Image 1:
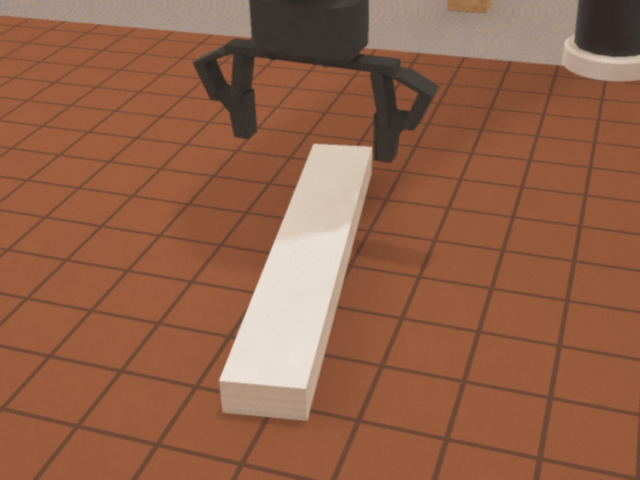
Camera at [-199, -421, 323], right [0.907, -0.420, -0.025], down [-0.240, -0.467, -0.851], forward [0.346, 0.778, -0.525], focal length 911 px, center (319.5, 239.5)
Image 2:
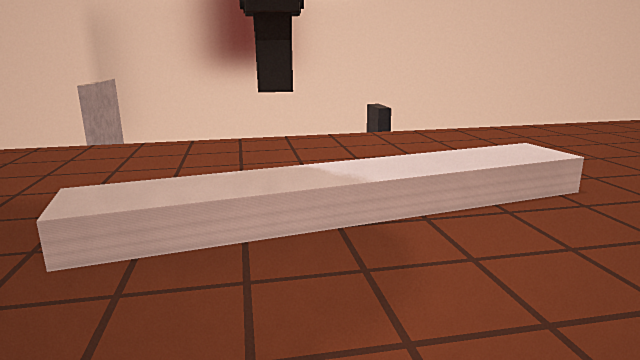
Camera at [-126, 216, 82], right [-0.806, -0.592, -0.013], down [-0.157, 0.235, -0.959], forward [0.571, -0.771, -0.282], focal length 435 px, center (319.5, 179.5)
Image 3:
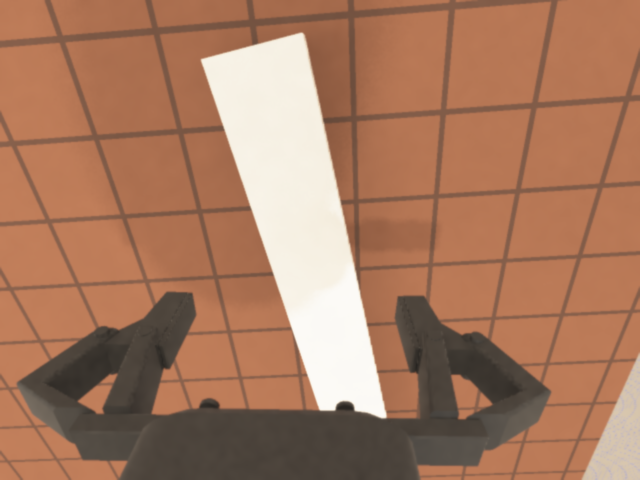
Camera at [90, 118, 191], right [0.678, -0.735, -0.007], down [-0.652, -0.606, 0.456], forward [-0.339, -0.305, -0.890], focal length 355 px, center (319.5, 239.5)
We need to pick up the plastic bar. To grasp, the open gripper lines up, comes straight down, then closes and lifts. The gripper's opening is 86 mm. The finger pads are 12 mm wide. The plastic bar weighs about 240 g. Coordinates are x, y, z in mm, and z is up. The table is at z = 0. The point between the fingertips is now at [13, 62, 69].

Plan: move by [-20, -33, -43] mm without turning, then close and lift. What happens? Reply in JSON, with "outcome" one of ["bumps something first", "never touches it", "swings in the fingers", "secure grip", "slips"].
{"outcome": "never touches it"}
